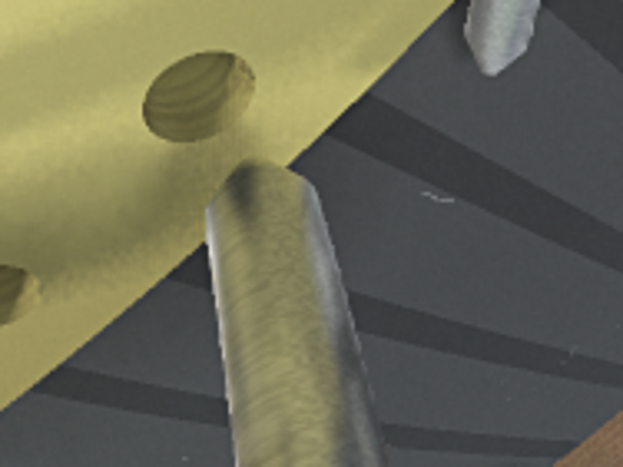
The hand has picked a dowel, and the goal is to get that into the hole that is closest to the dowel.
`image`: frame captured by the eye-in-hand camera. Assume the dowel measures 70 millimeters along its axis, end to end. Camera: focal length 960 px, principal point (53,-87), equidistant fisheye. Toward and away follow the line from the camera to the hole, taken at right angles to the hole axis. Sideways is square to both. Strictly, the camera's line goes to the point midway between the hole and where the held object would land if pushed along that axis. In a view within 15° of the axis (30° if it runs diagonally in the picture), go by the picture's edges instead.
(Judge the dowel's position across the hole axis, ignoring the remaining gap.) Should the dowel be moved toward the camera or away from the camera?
toward the camera
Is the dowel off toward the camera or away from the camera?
away from the camera
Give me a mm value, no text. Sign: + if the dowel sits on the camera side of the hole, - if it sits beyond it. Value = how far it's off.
-4.5
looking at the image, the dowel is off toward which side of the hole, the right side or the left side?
the right side
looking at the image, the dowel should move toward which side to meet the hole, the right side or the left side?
the left side
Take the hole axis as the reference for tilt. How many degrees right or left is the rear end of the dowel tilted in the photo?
10° left.
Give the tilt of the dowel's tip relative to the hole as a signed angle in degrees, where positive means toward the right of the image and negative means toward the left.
+10°
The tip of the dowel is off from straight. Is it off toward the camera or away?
away
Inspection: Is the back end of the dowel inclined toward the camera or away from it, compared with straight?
The back end is inclined 11° toward the camera.
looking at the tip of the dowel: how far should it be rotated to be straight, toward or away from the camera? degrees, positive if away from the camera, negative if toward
-11°
